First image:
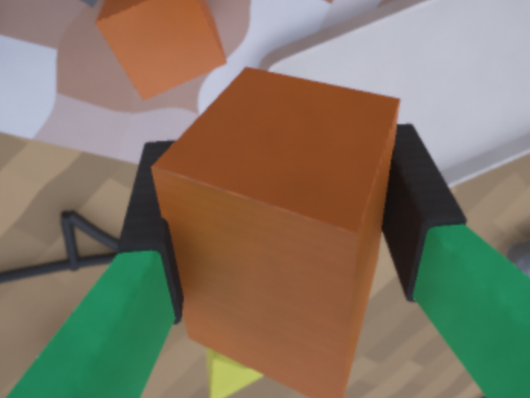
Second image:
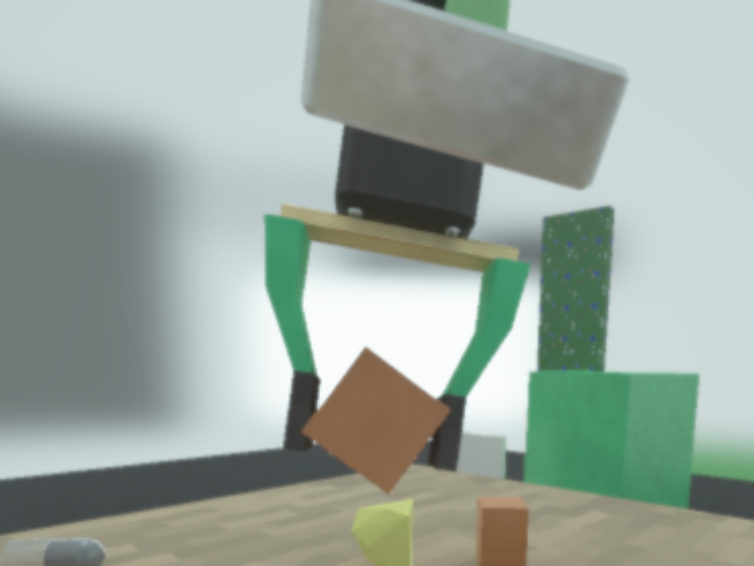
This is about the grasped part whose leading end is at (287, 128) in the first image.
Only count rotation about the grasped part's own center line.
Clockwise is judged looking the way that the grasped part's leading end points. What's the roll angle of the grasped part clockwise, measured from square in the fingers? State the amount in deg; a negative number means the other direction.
-28

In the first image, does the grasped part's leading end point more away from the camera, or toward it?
Toward

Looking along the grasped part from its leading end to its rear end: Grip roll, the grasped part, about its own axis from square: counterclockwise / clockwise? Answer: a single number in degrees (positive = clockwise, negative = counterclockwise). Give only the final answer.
+28

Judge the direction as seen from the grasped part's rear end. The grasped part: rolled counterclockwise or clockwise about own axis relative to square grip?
Counterclockwise
